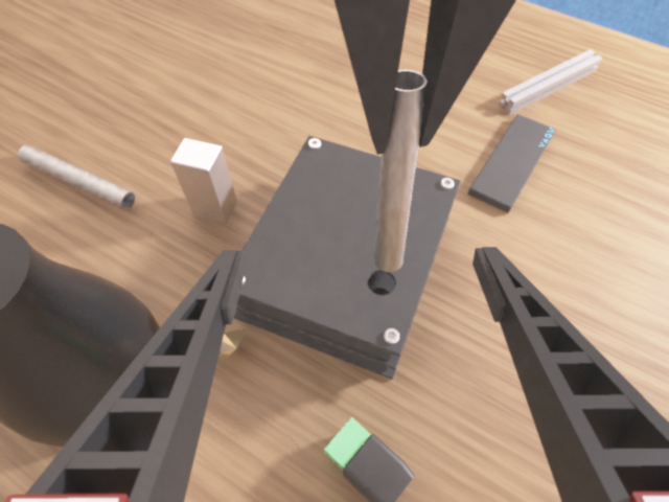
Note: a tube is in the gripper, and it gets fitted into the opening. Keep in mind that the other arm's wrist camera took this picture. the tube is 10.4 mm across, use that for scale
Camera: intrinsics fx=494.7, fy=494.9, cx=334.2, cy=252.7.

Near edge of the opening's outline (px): (379, 295)
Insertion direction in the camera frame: [0.01, 0.51, 0.86]
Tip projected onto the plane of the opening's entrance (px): (383, 290)

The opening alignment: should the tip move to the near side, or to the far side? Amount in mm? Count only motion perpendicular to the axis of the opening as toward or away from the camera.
Far side, 3.7 mm

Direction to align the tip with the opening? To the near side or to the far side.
Far side
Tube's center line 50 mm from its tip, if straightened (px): (404, 171)
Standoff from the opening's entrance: 24.4 mm
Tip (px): (388, 261)

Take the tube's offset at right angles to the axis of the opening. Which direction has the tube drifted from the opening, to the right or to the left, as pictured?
It has drifted to the right.

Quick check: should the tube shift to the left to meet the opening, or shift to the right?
It should shift to the left.
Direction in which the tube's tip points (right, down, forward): [0.02, 0.65, 0.76]

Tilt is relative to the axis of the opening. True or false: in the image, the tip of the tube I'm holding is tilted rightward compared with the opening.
True

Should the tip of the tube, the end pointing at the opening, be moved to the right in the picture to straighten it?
No

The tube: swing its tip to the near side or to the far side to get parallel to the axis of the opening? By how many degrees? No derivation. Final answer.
Far side, 9°

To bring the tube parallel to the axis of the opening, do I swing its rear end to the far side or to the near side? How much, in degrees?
Near side, 9°
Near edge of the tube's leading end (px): (386, 271)
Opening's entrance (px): (381, 282)
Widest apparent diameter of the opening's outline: 29 px
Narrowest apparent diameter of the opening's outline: 25 px
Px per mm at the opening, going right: 2.4
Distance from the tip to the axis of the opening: 3.9 mm
